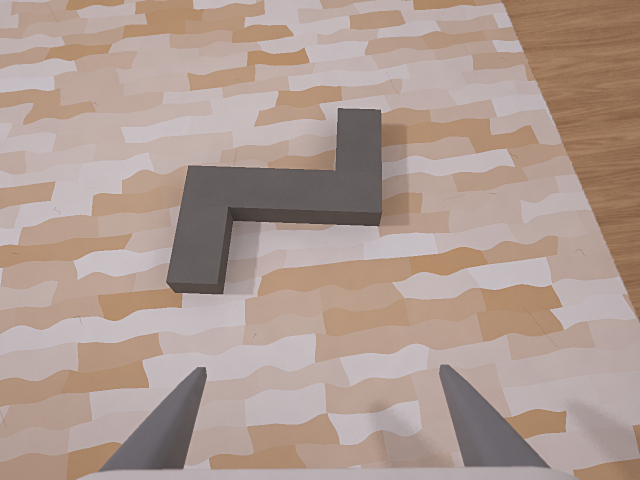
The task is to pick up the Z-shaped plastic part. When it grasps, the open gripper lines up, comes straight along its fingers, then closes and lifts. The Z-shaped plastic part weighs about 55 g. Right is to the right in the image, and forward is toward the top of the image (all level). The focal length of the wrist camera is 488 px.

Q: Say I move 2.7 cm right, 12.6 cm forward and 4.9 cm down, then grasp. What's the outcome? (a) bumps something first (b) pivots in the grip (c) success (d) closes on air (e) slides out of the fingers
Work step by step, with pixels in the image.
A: Open fingertips: [301, 147] and [446, 145]
Their height above the table: 1.0 cm
Way in: clear.
The fingers overlap it by 1.0 cm from their tips.
Width at the pads: 2.4 cm
Once gripped, the pads press on it about 5° from head-on.
Weight: about 55 g
Center of mass: [283, 195]
The pads can hold that.
Answer: c
